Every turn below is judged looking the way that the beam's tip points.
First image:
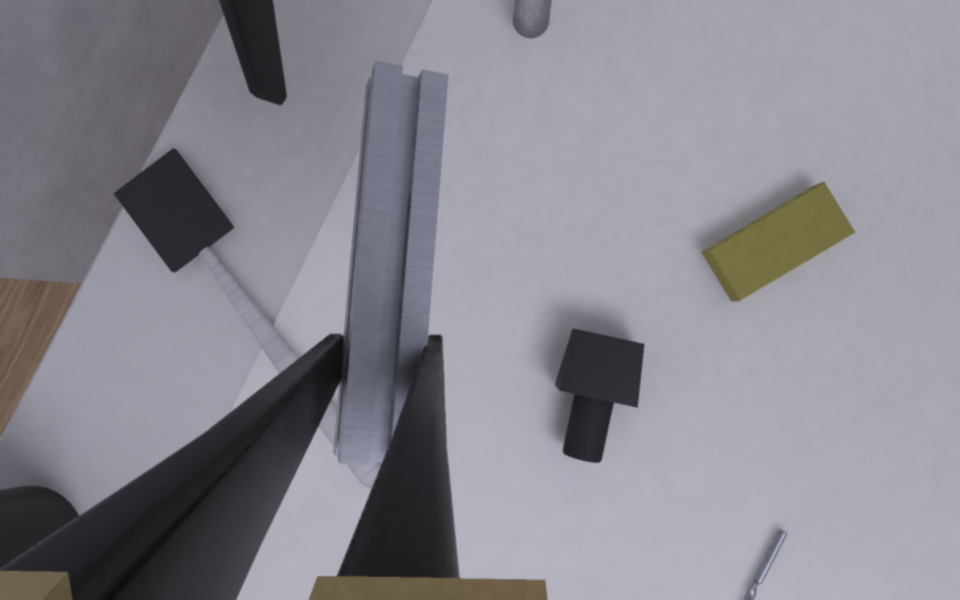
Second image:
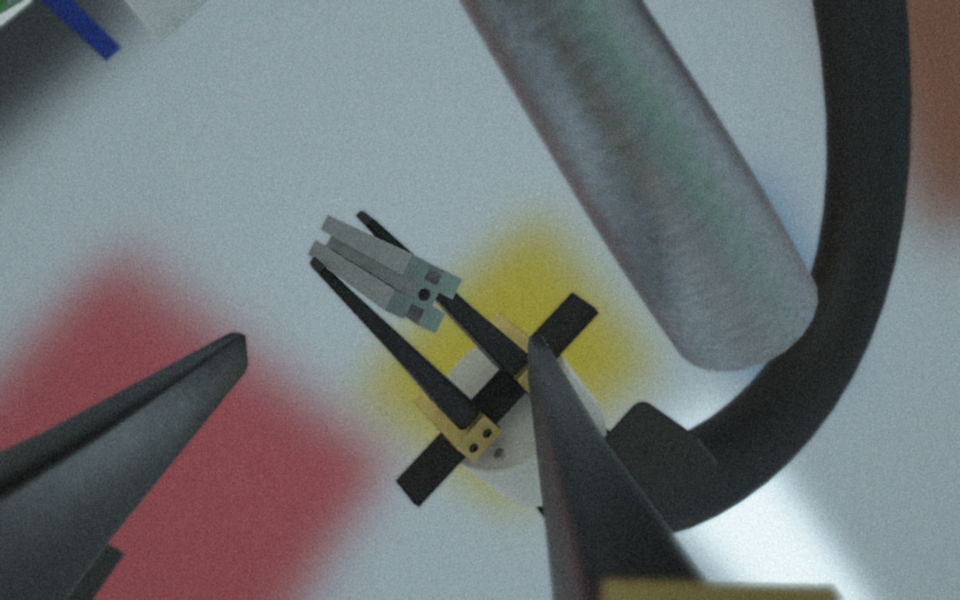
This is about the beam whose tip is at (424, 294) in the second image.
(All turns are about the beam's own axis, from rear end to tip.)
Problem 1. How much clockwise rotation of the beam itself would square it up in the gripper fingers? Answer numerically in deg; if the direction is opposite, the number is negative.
-18
